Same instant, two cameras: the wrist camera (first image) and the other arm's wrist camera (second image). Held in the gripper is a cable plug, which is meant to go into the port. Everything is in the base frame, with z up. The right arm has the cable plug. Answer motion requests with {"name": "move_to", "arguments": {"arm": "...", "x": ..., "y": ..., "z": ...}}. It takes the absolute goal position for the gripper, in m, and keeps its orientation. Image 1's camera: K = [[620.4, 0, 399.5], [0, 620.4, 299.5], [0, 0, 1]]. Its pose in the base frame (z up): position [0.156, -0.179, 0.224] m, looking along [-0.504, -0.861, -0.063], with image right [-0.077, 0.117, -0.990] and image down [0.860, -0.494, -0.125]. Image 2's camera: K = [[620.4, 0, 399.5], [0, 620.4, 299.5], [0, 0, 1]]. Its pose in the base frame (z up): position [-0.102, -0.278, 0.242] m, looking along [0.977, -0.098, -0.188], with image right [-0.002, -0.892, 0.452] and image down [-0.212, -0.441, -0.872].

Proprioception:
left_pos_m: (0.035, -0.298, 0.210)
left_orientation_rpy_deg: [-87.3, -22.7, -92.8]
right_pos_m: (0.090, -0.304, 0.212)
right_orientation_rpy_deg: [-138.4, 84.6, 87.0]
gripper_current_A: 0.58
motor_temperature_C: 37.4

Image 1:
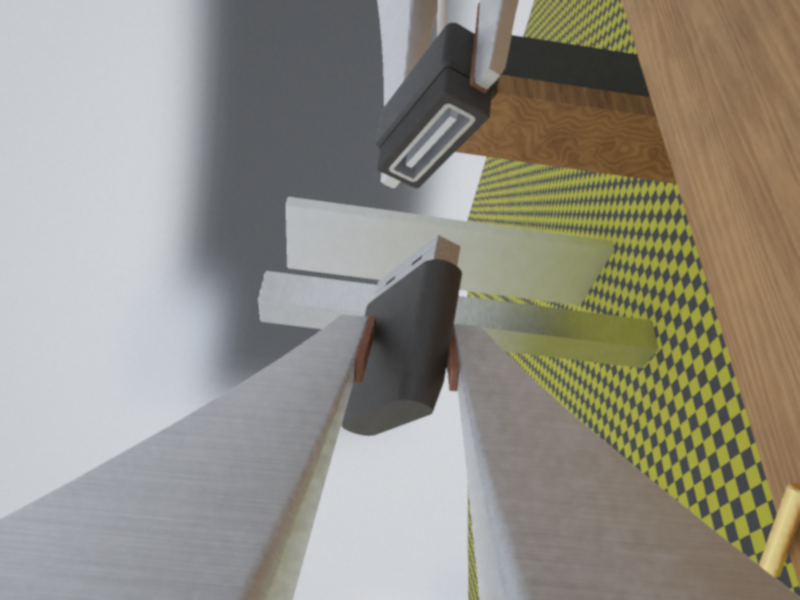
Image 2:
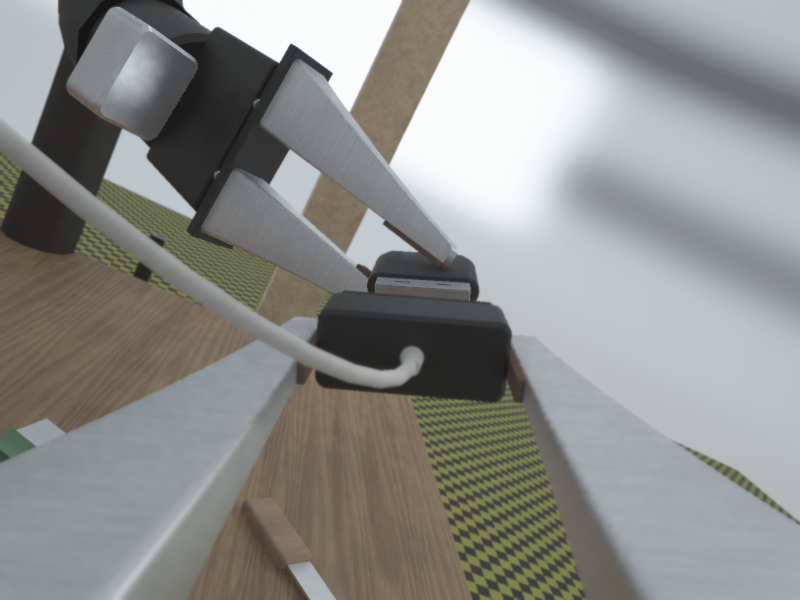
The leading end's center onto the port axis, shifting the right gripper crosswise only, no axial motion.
{"name": "move_to", "arguments": {"arm": "right", "x": 0.090, "y": -0.302, "z": 0.213}}
